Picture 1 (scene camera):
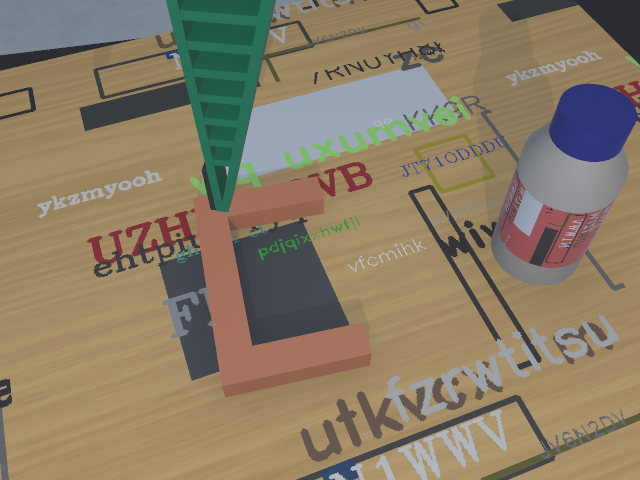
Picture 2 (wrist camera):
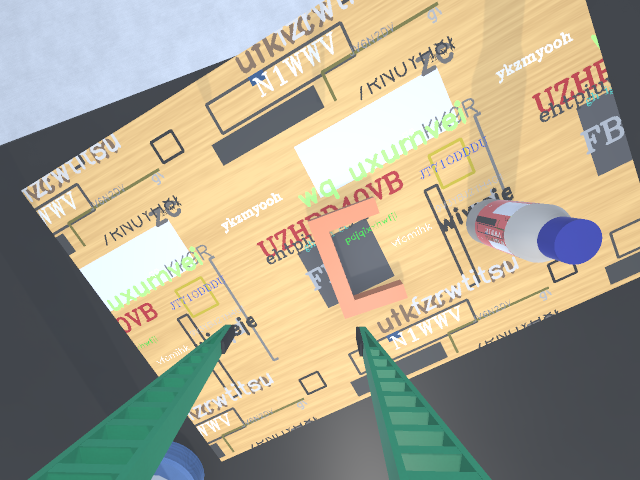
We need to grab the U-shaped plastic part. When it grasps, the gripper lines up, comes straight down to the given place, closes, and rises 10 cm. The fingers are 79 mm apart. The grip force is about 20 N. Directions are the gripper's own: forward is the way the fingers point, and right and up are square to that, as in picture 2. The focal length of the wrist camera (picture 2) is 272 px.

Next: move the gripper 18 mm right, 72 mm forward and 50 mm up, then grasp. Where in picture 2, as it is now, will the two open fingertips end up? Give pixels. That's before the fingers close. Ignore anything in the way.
(278, 235) and (369, 236)

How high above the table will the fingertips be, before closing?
18 mm

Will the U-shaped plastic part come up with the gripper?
No

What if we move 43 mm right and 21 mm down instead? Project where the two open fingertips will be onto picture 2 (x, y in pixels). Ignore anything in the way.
(300, 360) and (418, 362)

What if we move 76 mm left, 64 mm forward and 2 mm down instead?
(172, 293) and (261, 294)

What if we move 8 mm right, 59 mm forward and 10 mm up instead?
(265, 283) and (357, 284)

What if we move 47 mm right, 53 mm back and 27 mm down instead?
(299, 440) and (463, 443)

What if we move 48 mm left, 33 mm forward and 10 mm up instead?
(185, 294) and (288, 296)

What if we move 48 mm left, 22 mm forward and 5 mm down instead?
(180, 318) and (286, 320)

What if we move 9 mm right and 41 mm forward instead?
(262, 303) and (361, 304)

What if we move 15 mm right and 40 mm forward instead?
(269, 304) and (368, 305)
